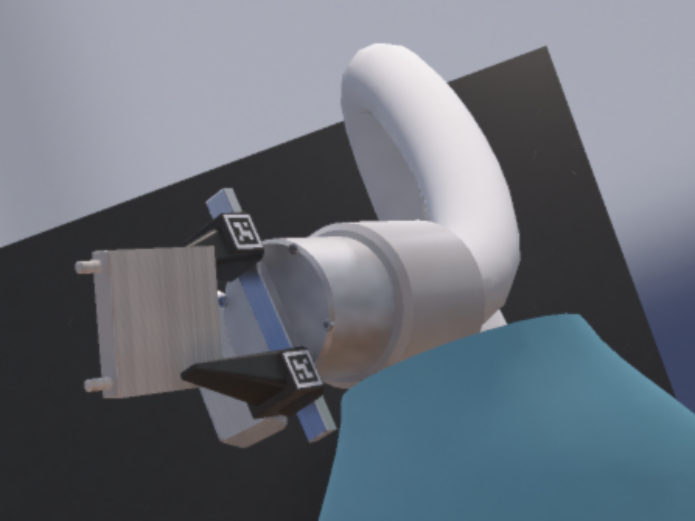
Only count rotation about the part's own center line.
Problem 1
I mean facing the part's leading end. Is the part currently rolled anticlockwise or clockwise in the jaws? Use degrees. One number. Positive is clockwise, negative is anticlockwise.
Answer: +25
